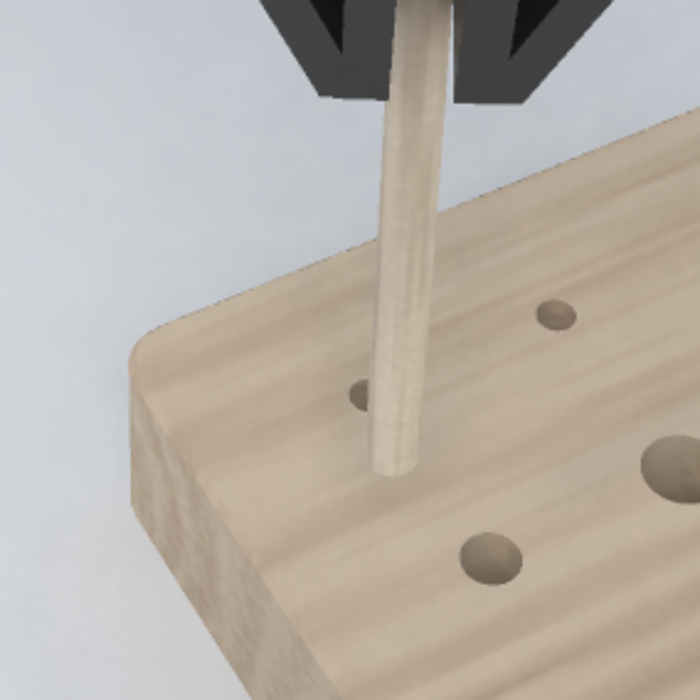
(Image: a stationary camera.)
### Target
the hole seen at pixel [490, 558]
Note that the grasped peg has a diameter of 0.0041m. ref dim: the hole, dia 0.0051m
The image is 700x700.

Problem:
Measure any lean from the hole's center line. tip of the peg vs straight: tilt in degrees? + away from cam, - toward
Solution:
-2°
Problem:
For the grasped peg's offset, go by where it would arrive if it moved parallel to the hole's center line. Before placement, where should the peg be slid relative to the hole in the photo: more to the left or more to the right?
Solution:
It should be slid more to the right.
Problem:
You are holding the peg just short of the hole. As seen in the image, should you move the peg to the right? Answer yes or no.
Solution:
Yes
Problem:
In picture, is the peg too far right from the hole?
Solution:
No
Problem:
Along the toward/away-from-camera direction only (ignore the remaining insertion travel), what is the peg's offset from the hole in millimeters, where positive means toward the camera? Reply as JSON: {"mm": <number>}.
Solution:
{"mm": 3.8}
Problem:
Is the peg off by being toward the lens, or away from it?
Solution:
Toward the lens, 3.8 mm.
